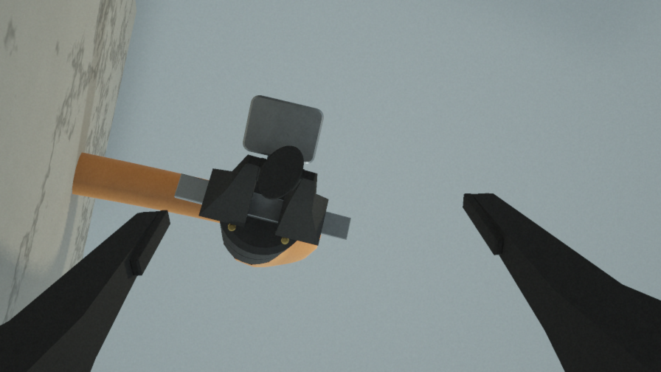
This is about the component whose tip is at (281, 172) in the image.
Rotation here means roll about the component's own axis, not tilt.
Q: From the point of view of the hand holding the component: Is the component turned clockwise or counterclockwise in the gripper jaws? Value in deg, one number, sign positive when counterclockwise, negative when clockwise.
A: 18
